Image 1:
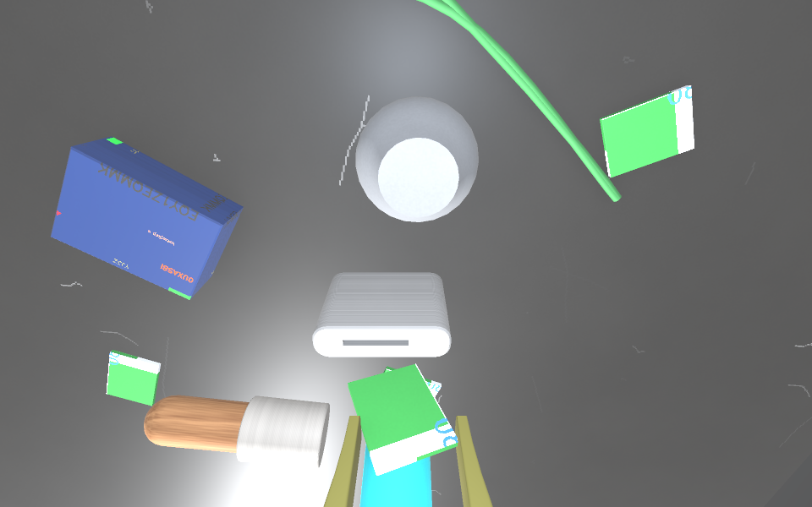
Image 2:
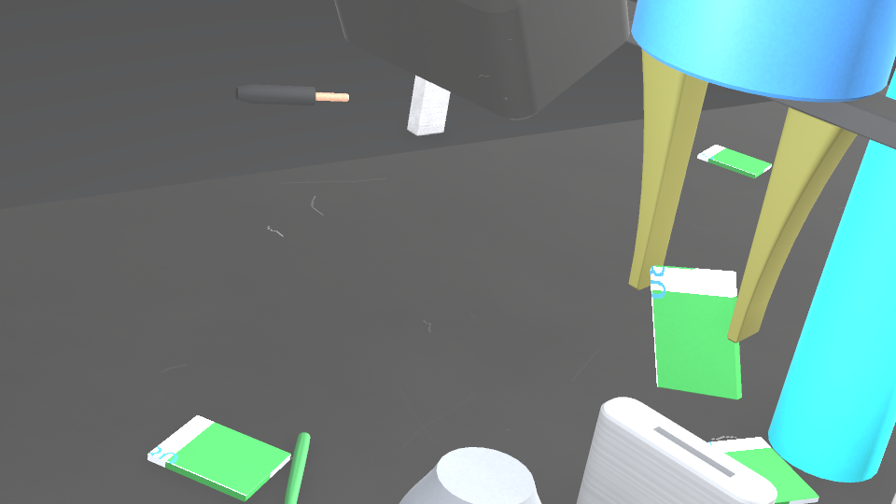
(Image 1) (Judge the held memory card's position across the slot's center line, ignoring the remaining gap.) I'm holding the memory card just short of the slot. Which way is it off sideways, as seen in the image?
Right.
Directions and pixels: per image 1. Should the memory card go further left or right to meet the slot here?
left
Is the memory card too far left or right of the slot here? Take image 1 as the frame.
right
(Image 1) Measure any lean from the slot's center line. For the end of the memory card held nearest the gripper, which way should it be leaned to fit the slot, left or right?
left
